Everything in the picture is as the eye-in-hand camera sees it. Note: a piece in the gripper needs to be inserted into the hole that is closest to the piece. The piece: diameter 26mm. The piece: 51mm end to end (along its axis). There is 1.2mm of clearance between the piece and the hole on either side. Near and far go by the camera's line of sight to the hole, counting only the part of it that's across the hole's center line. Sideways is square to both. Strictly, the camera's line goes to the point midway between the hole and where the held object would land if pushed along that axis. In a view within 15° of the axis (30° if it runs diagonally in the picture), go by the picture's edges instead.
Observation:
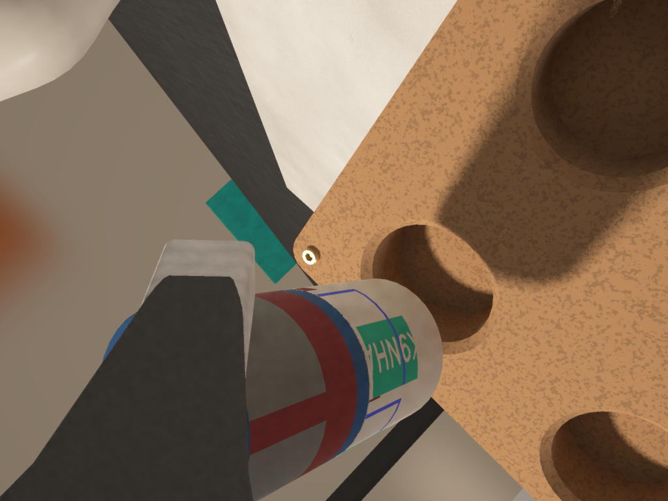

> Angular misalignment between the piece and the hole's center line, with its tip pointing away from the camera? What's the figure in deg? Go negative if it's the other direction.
+16
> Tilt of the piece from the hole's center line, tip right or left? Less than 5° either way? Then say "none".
right
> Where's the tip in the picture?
(378, 348)
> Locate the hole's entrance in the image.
(425, 289)
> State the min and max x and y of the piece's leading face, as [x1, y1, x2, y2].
[321, 278, 443, 418]
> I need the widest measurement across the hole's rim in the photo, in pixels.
133 px
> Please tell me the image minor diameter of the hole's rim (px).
104 px
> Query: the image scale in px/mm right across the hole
4.7
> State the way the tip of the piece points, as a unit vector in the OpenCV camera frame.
[0.56, -0.03, 0.83]
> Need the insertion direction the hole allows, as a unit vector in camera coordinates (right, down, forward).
[0.54, -0.40, 0.75]
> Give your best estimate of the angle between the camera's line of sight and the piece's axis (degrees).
31°
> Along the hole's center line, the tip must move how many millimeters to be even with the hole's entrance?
23.6 mm
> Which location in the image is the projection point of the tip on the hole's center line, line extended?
(372, 345)
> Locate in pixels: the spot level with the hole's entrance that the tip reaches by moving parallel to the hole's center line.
(431, 291)
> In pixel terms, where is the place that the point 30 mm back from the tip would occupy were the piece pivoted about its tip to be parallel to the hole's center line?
(280, 453)
